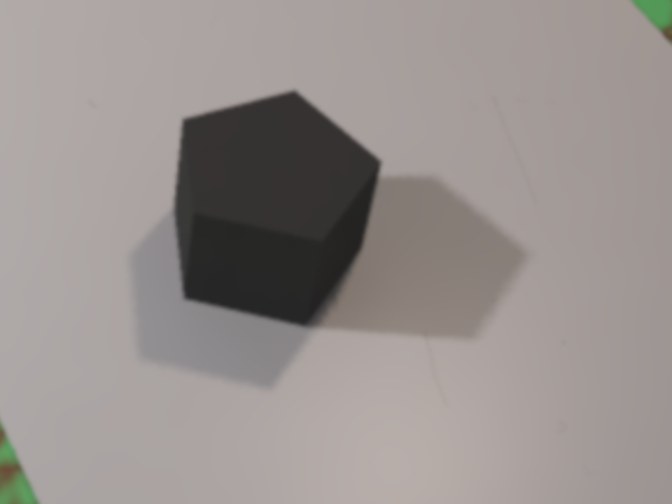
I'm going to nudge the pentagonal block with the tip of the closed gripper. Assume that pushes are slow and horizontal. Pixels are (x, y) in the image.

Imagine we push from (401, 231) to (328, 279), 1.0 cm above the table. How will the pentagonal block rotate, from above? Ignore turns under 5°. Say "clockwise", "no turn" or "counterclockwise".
clockwise
